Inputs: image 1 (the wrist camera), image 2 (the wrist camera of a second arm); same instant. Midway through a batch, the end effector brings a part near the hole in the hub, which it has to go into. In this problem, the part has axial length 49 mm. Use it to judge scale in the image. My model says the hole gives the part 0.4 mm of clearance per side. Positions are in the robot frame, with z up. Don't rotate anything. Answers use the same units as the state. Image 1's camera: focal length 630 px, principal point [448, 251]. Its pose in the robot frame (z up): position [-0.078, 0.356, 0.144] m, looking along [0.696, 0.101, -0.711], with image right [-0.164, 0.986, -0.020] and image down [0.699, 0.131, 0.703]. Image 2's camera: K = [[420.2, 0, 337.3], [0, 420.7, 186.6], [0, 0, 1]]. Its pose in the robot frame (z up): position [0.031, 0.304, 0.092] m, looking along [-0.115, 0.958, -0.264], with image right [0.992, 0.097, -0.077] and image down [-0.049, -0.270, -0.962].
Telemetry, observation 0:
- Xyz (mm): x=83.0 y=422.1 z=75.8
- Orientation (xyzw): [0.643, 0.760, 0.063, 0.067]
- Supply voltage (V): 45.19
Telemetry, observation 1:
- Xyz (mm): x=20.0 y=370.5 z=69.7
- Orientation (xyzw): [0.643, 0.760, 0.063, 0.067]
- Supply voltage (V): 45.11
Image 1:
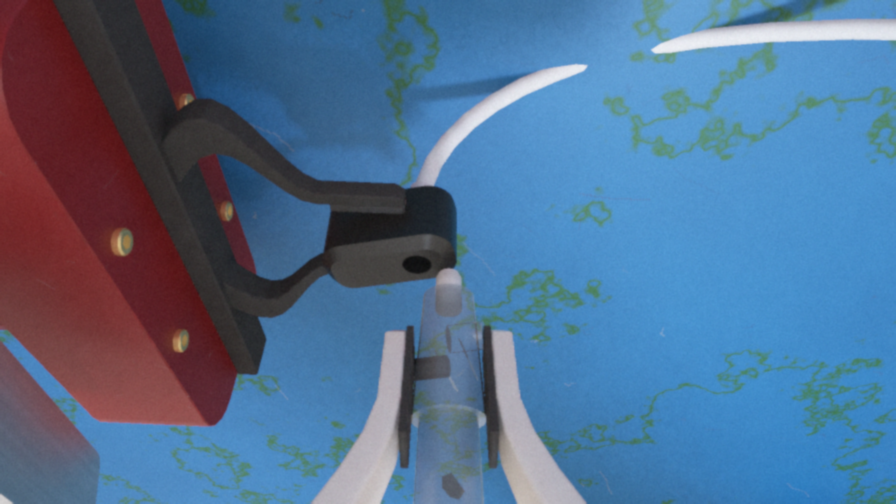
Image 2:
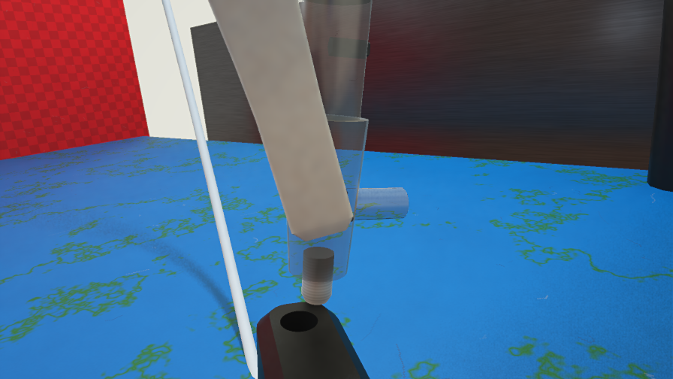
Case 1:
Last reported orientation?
[0.643, 0.760, 0.063, 0.067]
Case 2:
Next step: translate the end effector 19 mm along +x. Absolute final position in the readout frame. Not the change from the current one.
x=39.0 y=370.5 z=69.7
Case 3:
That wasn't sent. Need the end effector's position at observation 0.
x=83.0 y=422.1 z=75.8
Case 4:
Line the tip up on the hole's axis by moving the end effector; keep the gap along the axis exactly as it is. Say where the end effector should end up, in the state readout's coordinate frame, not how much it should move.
x=18.2 y=363.6 z=70.1
